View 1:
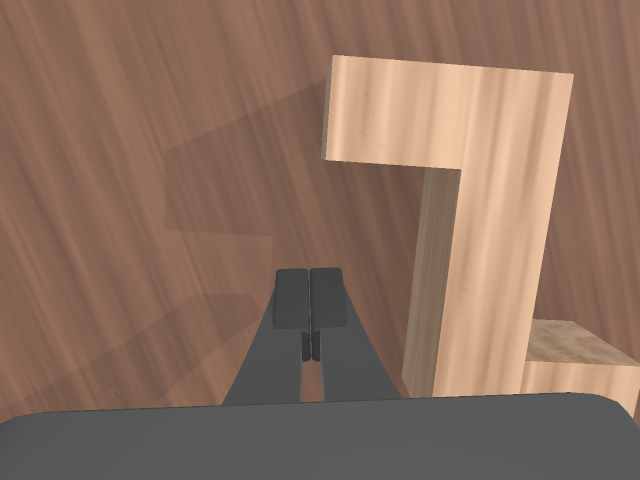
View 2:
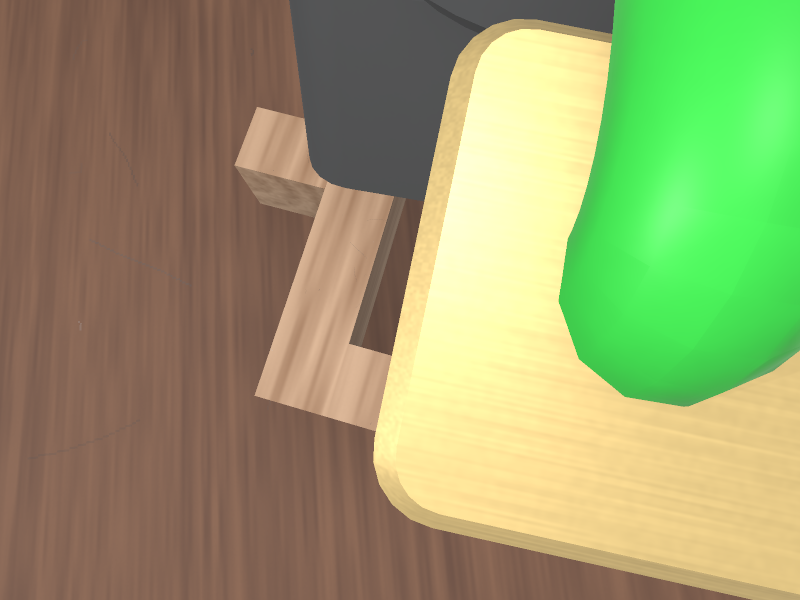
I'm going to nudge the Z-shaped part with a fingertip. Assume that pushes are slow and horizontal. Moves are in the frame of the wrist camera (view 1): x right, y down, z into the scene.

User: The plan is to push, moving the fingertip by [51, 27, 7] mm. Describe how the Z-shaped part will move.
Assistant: It slides, and turns counterclockwise by about 25° (seen from above).

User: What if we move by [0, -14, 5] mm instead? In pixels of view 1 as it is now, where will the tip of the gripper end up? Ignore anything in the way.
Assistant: [309, 233]
